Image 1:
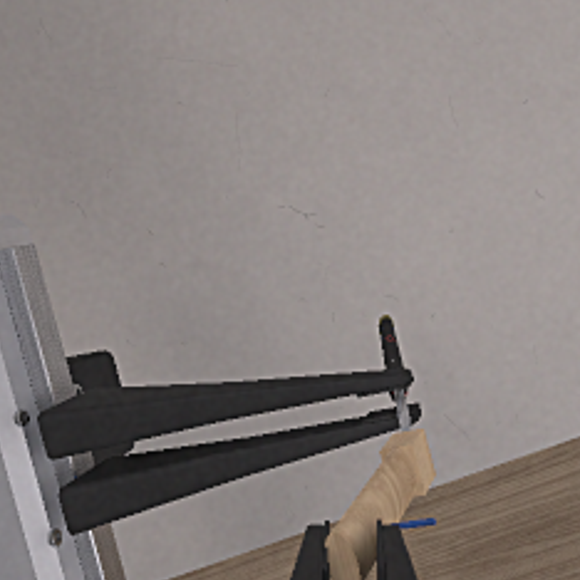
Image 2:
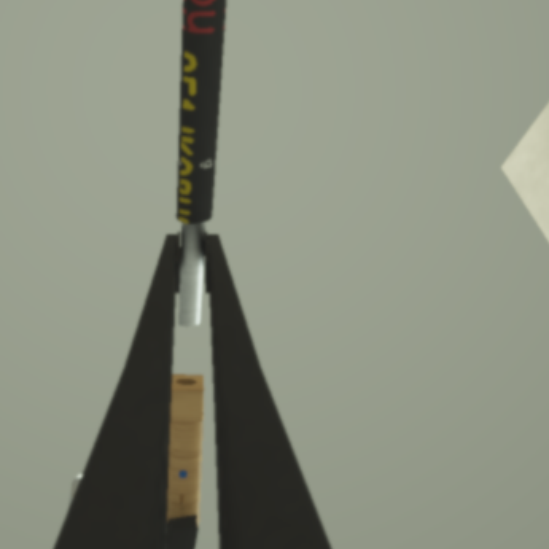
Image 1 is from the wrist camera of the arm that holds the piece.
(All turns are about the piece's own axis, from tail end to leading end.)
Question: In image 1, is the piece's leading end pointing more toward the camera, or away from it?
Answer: away
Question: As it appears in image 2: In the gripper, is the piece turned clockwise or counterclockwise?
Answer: clockwise
